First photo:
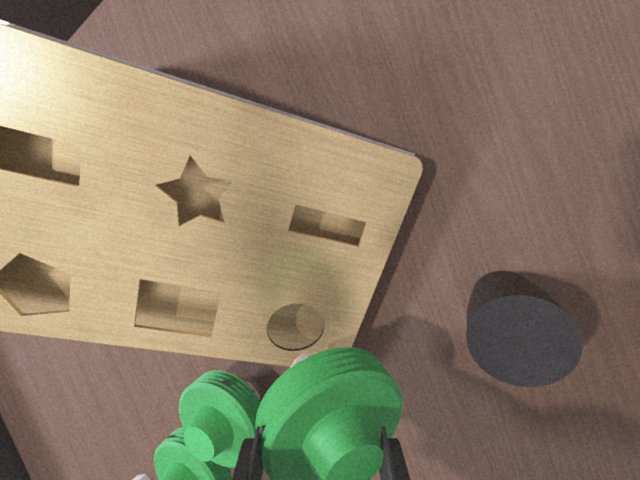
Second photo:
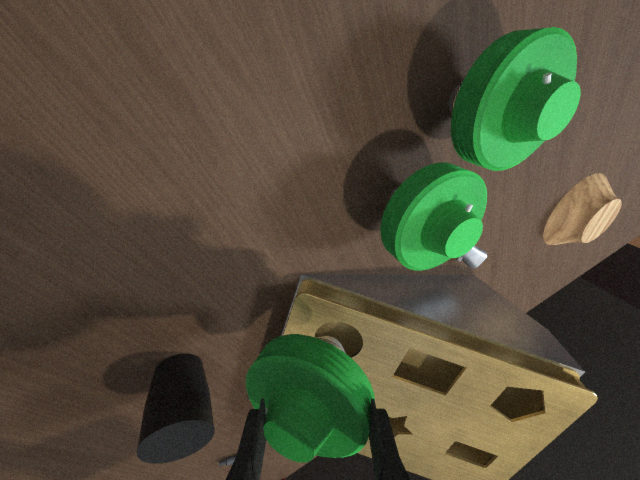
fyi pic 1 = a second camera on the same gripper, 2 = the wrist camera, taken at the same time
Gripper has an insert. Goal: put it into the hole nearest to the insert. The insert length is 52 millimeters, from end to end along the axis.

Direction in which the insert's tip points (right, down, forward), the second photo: [0.36, -0.36, 0.86]
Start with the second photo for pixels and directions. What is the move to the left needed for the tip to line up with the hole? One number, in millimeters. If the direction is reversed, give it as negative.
-4.3
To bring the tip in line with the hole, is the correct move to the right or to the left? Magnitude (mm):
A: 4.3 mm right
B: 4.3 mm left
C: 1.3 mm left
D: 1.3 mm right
A
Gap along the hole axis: 15.3 mm
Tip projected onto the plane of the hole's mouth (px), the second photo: [332, 327]
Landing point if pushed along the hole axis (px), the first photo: [303, 342]
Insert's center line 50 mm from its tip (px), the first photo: [352, 464]
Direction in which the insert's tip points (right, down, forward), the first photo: [-0.36, -0.35, 0.87]
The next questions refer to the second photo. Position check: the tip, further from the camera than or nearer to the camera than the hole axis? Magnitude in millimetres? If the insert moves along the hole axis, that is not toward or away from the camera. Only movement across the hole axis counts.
Nearer, 9.7 mm
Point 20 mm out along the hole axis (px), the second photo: [335, 367]
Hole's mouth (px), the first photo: [295, 328]
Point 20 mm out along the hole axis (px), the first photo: [299, 355]
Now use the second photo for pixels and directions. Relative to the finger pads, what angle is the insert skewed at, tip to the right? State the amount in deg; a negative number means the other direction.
21.0
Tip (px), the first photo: [306, 364]
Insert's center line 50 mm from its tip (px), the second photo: [290, 437]
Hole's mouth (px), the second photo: [338, 341]
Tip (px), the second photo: [330, 346]
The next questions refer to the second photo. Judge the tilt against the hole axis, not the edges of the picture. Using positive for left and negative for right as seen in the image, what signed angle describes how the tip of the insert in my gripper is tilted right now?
-12.5°
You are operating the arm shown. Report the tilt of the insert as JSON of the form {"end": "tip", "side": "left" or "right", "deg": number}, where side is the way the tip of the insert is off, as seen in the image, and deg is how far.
{"end": "tip", "side": "right", "deg": 12.5}
